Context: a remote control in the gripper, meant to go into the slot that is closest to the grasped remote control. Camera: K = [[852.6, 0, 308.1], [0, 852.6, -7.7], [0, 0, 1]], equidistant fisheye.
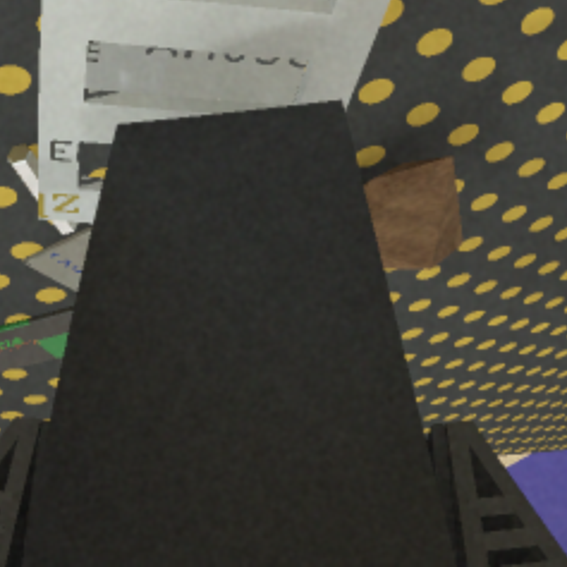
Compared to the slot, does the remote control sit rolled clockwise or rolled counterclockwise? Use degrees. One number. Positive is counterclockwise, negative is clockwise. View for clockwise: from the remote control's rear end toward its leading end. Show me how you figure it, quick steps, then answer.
Across its leading end, its midline runs from [130, 157] to [339, 135]
Matched to the slot, that would run from [129, 131] to [337, 161]
So it's rolled about 17° counterclockwise
=> +17

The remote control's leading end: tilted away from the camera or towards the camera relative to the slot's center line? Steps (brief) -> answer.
If it were straight, the remote control would be seen about 52° from end-on
It's seen about 31° from end-on
Its rear end leans 52 - 31 = 21° towards the camera, so its leading end points away from the camera
=> Away

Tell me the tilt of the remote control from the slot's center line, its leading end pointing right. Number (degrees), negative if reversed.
+3

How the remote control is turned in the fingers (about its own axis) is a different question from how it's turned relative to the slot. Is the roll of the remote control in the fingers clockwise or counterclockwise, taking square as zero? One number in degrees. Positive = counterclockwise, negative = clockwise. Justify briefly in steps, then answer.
Across its leading end, its midline runs from [130, 157] to [339, 135]
Square in the fingers, that would run from [129, 150] to [340, 142]
So it's rolled about 5° counterclockwise
=> +5

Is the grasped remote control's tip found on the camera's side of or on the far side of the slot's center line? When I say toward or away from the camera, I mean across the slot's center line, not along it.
Far side

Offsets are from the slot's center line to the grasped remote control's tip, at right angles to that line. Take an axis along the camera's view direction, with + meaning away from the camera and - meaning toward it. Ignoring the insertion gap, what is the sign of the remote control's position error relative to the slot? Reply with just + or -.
+

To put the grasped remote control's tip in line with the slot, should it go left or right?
Left

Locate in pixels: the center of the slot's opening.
[196, 82]

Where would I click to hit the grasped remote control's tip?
[234, 147]

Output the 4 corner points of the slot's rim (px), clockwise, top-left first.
[88, 40], [315, 60], [294, 119], [83, 102]

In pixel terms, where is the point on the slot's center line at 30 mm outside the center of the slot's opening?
[204, 220]

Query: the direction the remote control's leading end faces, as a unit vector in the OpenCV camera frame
[-0.08, -0.35, 0.93]

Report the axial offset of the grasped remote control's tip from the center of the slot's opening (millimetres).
11.0 mm

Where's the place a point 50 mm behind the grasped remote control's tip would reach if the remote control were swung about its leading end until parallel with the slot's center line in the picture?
[260, 412]

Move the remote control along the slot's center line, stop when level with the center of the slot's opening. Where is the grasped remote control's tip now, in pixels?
[230, 101]
